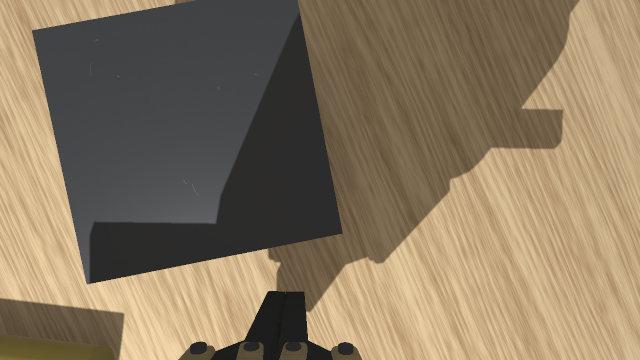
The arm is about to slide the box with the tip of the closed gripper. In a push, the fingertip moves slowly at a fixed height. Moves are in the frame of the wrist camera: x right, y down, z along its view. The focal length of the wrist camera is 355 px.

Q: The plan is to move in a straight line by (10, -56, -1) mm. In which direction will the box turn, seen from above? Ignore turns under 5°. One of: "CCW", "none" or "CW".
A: CCW

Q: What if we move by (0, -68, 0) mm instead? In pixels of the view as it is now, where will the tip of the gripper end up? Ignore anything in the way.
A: (285, 160)

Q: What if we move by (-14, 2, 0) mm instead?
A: (254, 316)

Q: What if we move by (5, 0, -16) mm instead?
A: (295, 327)
